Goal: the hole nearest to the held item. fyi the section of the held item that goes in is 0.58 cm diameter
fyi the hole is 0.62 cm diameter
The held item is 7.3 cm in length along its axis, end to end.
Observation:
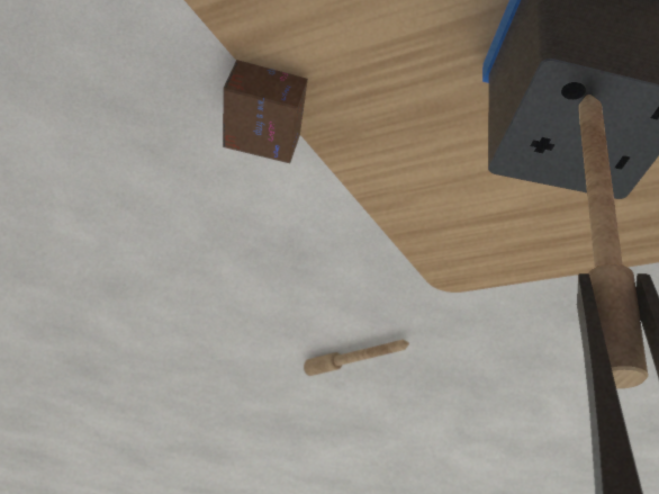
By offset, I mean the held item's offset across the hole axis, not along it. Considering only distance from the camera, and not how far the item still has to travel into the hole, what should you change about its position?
Move it closer to the camera
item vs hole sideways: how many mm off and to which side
3.6 mm, right
